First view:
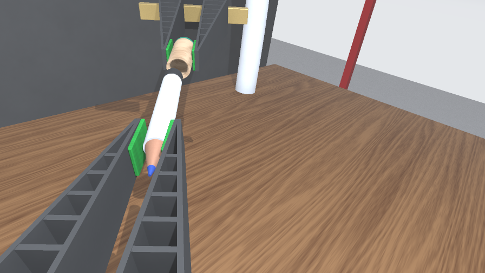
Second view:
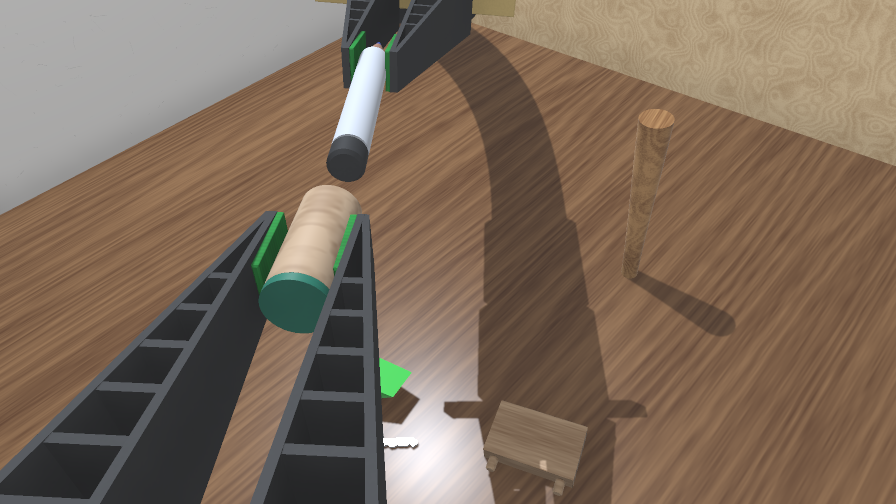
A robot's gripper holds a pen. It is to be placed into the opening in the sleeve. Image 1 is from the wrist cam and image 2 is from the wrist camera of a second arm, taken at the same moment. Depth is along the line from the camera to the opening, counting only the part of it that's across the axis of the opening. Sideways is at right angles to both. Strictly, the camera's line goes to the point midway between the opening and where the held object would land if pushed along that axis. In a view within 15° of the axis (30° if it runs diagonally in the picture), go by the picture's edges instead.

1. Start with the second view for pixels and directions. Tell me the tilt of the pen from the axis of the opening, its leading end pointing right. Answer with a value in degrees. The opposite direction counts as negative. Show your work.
Leading end at (345, 167)
50 mm back along its center line: (367, 84)
If it were straight, that would be at (374, 90)
The difference has a component of 8.2 px left
At about 3.09 px/mm, that's 8.2 / 3.09 = 2.7 mm
Its rear end leans asin(2.7 / 50) = 3° that way, so its leading end points right
Final answer: 3
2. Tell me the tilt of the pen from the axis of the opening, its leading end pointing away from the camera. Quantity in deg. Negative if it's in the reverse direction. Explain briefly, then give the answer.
Leading end at (345, 167)
50 mm back along its center line: (367, 84)
If it were straight, that would be at (374, 90)
The difference has a component of 2.7 px towards the camera
At about 2.78 px/mm, that's 2.7 / 2.78 = 1.0 mm
Its rear end leans asin(1.0 / 50) = 1° that way, so its leading end points away from the camera
Final answer: 1
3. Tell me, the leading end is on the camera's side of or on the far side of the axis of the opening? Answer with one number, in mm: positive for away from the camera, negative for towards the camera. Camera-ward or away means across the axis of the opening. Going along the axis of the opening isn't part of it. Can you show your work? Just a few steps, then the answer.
The second view: leading end at (345, 167), opening at (331, 210)
The first view: leading end at (173, 76), opening at (178, 68)
Let g be the gap along the axis, d the offset away from the second view's camera, and s the offset to the right in the second view
s ≈ -0.6 mm
In the second view it looks 12.0 mm out along the axis: 0.61 g - 0.79 d = 12.0
In the first view it looks 5.2 mm out along the axis: 0.45 g + 0.67 d + 0.6 s = 5.2
Solving: g = 16.3 mm, d = -2.6 mm
Final answer: -2.6
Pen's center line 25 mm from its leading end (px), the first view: (168, 96)
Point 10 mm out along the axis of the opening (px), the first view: (176, 75)
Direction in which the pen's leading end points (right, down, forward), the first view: [-0.08, -0.57, 0.82]
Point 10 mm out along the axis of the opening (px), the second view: (340, 188)
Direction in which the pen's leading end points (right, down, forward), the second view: [-0.01, 0.65, -0.76]
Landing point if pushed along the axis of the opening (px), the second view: (332, 202)
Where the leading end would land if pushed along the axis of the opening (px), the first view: (177, 64)
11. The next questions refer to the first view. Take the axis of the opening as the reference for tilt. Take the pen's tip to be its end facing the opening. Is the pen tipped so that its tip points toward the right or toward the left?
Its tip points toward the left.
